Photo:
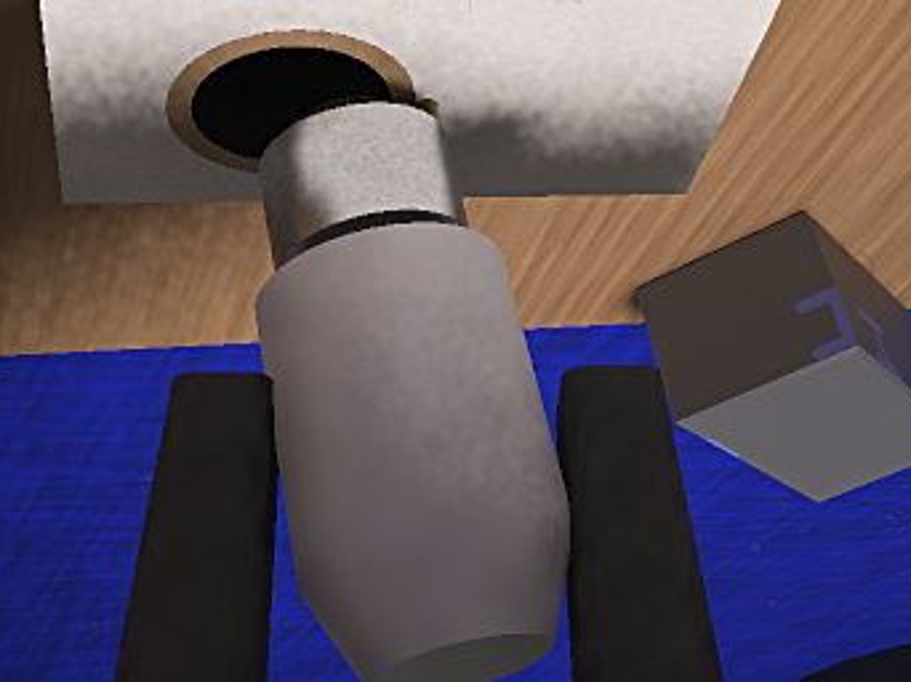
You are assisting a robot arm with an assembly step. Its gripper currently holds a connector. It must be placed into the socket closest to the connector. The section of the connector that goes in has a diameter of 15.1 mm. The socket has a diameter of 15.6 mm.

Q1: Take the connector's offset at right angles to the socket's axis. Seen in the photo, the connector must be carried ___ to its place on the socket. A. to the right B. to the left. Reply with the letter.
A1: B
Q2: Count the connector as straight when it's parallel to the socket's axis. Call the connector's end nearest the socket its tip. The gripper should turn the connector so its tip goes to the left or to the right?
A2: So the tip goes to the right.
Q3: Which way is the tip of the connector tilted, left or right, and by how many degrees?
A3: Left, 6.4 degrees
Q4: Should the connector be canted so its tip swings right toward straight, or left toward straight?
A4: Right
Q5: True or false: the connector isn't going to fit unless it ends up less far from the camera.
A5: True
